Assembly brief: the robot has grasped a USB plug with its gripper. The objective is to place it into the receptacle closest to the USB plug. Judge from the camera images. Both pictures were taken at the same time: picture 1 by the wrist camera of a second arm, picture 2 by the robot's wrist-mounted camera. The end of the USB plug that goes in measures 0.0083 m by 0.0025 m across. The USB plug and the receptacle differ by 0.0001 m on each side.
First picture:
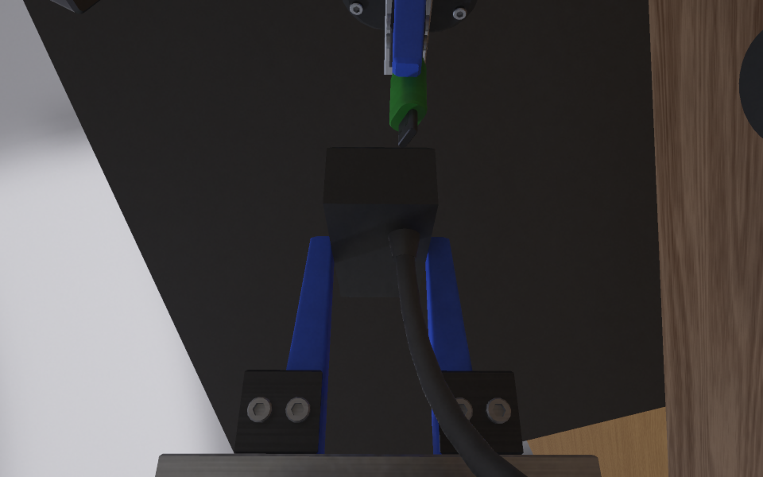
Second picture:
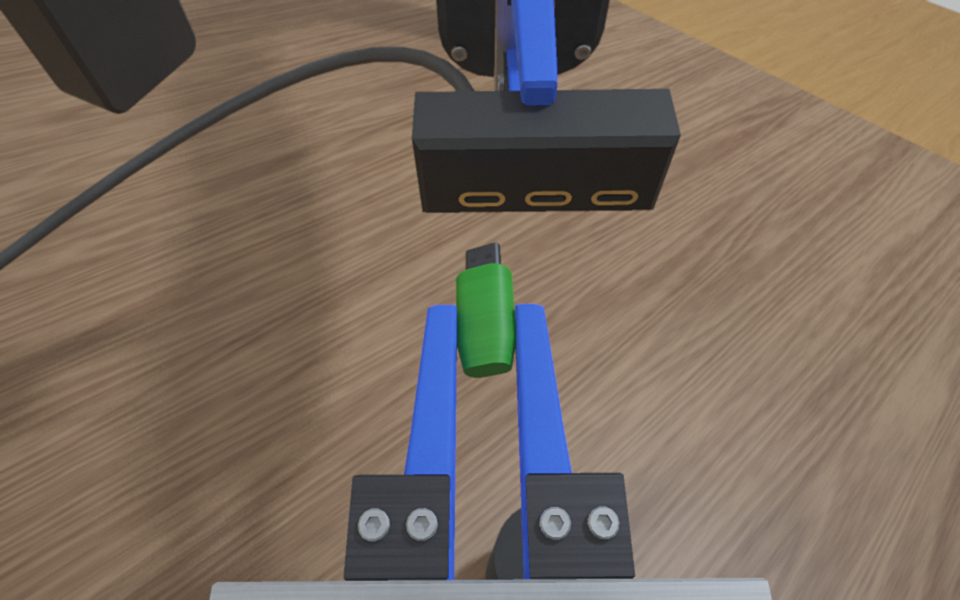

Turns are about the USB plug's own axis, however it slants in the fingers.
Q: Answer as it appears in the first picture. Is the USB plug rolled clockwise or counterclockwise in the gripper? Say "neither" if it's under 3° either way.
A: Clockwise

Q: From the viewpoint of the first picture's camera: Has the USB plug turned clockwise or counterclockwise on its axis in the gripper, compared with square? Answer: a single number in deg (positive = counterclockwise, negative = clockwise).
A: -23

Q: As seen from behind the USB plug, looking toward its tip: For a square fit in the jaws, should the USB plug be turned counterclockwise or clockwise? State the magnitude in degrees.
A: Clockwise, 23°

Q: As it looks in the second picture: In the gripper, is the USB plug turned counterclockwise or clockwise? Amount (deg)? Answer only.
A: Counterclockwise, 23°
